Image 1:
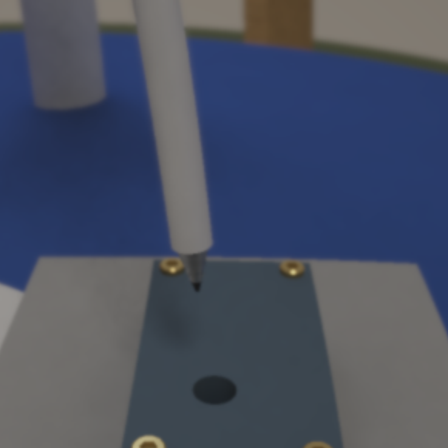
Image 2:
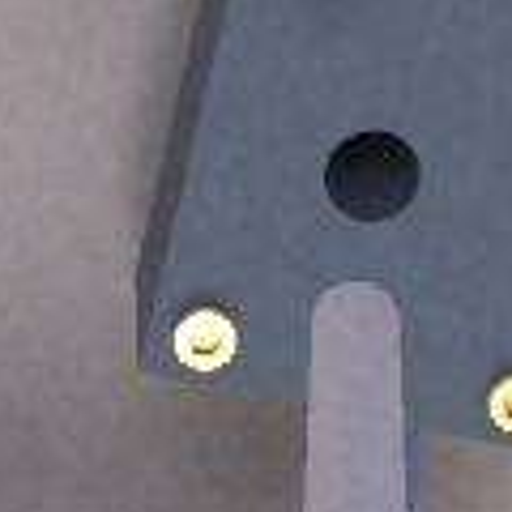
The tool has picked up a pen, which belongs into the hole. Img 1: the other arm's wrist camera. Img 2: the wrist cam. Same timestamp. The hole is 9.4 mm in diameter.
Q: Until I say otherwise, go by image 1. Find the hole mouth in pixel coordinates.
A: (214, 389)
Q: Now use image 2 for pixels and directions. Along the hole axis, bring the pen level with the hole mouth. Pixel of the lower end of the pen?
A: (333, 183)
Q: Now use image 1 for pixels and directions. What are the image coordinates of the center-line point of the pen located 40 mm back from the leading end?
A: (169, 80)
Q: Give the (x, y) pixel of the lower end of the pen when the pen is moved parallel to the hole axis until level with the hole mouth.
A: (197, 394)
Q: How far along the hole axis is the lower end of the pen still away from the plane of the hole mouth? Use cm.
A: 2.54 cm
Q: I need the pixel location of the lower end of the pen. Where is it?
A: (197, 291)
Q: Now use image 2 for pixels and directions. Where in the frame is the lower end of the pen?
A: (355, 282)
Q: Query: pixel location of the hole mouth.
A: (372, 176)
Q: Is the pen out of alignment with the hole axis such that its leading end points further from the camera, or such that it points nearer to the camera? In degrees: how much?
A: further, 3.3°
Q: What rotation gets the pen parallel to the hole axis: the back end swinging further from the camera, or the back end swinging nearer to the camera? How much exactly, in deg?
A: further, 3.3°
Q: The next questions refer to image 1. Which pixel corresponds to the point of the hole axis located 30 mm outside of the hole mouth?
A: (216, 265)
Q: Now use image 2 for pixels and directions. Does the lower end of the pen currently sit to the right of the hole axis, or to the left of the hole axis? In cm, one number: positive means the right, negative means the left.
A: -0.38
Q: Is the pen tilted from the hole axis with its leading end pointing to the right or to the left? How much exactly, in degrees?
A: right, 4.1°
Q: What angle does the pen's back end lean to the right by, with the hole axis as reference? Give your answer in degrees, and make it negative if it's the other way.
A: -4.1
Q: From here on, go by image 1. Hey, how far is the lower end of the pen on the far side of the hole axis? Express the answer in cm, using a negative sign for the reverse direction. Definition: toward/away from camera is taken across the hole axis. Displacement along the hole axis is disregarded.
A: -0.15
